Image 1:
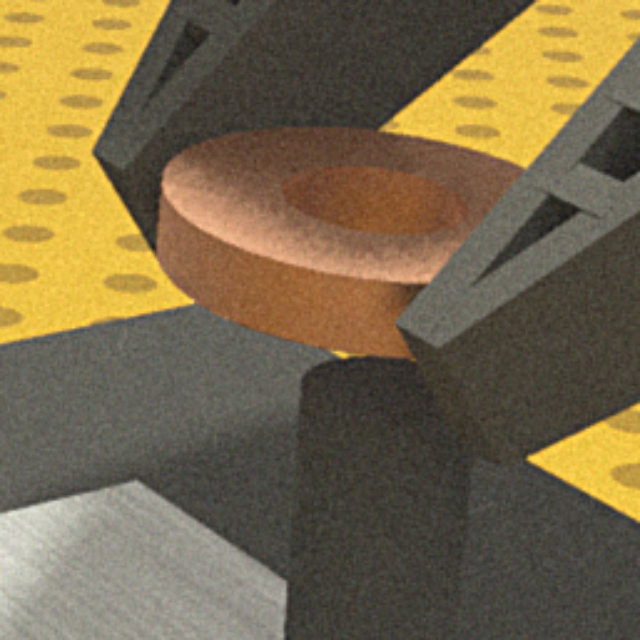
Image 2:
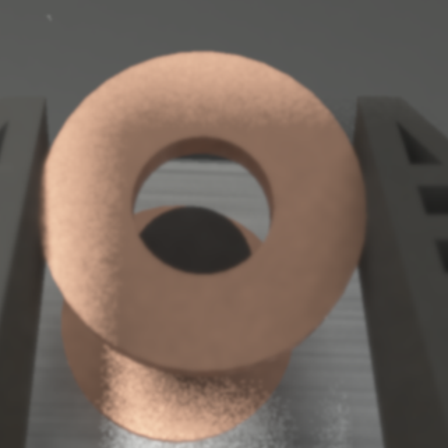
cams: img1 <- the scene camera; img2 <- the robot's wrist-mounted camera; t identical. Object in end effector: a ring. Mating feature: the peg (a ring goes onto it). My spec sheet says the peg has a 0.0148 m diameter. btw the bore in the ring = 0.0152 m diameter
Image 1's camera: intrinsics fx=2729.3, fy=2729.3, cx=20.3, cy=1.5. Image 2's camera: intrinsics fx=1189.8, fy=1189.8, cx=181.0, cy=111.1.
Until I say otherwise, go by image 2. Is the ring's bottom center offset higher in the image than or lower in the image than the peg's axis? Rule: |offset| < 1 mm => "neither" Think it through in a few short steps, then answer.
Bottom at (201, 218), peg at (191, 266)
Gap along the axis ≈ 10.9 mm
Pushed straight on, it lands at (196, 241)
Its miss has a component of 24.7 px toward the top of the picture
Scale that way ≈ 8.21 px/mm
Offset = 24.7 / 8.21 = 3.0 mm
Answer: Higher
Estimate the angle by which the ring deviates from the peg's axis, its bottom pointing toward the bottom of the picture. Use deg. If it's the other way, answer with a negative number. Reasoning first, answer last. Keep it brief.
Bottom at (201, 218)
10 mm back along its center line: (203, 195)
If it were straight, that would be at (207, 194)
The difference has a component of 1.3 px toward the bottom of the picture
At about 9.33 px/mm, that's 1.3 / 9.33 = 0.1 mm
Its back end leans asin(0.1 / 10) = 1° that way, so its bottom points toward the top of the picture
Answer: -1
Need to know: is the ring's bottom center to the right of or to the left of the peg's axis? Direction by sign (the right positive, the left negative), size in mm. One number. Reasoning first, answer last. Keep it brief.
Bottom at (201, 218), peg at (191, 266)
Gap along the axis ≈ 10.9 mm
Pushed straight on, it lands at (196, 241)
Its miss has a component of 4.4 px to the right
Scale that way ≈ 8.35 px/mm
Offset = 4.4 / 8.35 = 0.5 mm
Answer: 0.5
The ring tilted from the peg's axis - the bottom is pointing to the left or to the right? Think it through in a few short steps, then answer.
Bottom at (201, 218)
10 mm back along its center line: (203, 195)
If it were straight, that would be at (207, 194)
The difference has a component of 4.3 px to the left
At about 9.65 px/mm, that's 4.3 / 9.65 = 0.4 mm
Its back end leans asin(0.4 / 10) = 2° that way, so its bottom points to the right
Answer: Right
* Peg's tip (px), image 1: (389, 389)
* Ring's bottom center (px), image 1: (366, 271)
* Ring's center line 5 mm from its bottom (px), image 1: (373, 215)
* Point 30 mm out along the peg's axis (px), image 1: (415, 45)
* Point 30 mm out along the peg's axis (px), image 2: (208, 199)
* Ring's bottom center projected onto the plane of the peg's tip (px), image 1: (357, 394)
